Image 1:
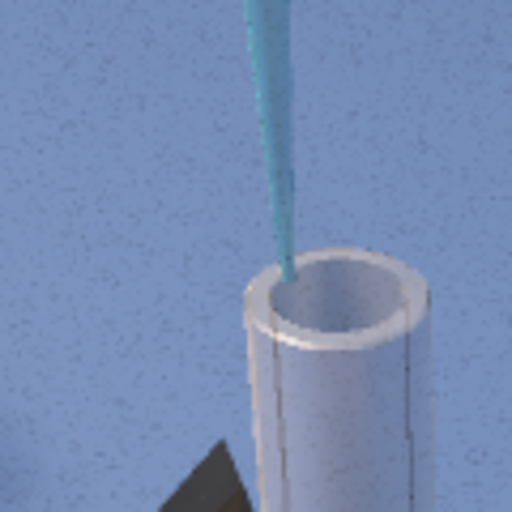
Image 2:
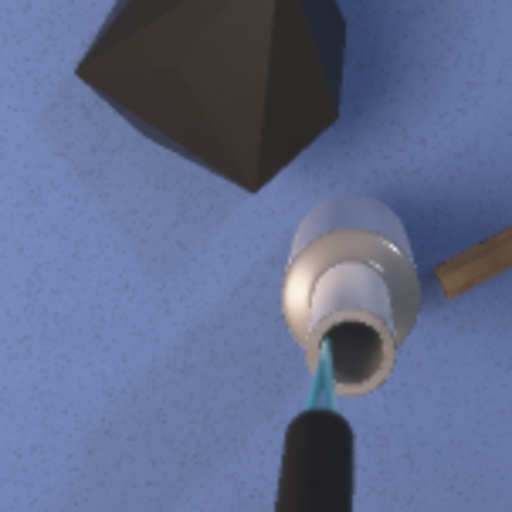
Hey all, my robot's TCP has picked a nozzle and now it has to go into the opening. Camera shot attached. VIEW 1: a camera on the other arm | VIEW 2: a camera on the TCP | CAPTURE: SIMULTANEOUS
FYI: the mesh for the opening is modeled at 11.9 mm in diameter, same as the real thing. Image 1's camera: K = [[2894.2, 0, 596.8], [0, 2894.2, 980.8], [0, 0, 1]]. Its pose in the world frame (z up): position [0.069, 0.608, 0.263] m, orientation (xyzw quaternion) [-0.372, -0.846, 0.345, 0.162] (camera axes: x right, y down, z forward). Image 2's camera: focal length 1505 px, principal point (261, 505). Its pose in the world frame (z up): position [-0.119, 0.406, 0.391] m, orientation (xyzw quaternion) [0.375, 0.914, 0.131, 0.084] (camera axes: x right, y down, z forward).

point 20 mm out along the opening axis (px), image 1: (327, 82)
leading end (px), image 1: (288, 280)
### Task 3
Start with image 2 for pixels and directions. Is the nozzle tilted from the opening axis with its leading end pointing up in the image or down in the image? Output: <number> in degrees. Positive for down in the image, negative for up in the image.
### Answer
-4
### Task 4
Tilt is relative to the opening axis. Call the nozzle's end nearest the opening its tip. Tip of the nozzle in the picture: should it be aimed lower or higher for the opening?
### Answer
lower
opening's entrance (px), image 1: (338, 295)
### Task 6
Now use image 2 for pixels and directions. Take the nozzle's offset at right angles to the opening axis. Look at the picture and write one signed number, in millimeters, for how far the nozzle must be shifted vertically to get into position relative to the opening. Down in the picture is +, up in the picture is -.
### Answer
+2 mm
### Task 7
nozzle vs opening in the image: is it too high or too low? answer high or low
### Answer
high
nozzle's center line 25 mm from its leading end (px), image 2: (323, 382)
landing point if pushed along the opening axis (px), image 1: (288, 282)
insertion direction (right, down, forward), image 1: [-0.02, 0.70, 0.71]
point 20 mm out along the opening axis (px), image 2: (351, 377)
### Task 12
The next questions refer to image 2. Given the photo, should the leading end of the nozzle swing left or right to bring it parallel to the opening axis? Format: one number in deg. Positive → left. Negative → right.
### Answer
0
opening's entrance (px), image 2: (351, 353)
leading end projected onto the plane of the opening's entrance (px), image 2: (326, 340)
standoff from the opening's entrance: 0 mm
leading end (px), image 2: (326, 341)
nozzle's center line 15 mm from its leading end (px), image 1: (277, 130)
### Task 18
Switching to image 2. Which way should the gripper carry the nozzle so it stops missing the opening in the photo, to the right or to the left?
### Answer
It should carry it to the right.
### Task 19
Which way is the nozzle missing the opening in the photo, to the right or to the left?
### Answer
It's missing it to the left.
